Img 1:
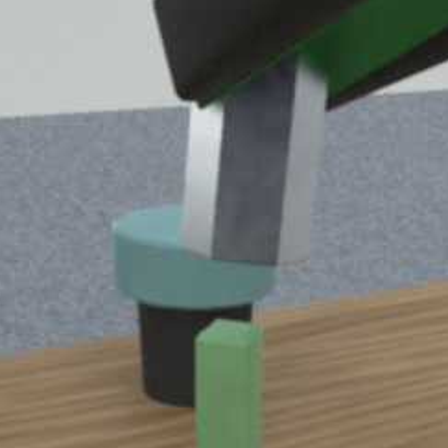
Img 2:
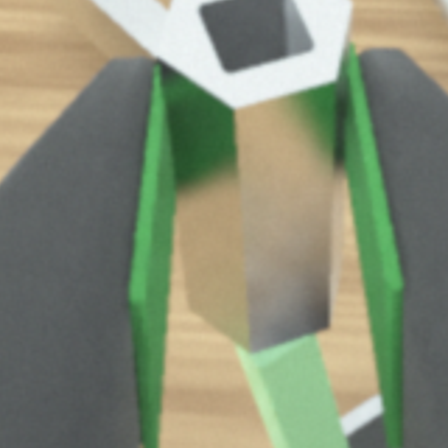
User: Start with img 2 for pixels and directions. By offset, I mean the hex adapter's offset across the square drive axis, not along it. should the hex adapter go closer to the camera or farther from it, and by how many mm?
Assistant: farther from the camera, 1.3 mm
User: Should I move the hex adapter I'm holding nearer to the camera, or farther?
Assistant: I should move it farther.
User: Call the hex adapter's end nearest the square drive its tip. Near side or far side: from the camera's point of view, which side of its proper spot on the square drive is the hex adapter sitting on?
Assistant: Near side
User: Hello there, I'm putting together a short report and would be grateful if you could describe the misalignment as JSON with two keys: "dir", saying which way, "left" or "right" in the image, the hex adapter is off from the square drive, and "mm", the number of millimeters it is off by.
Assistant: {"dir": "right", "mm": 0.8}
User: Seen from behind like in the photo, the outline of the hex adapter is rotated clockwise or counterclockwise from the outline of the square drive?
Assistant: clockwise
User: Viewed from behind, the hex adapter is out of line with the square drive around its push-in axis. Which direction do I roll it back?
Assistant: Counterclockwise
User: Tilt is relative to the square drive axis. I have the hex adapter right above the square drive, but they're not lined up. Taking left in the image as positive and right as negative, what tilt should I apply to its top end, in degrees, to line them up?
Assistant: 8°
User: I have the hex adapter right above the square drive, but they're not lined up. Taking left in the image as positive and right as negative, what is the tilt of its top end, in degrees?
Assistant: -8°
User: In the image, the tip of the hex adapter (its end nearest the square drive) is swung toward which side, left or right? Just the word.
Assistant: left
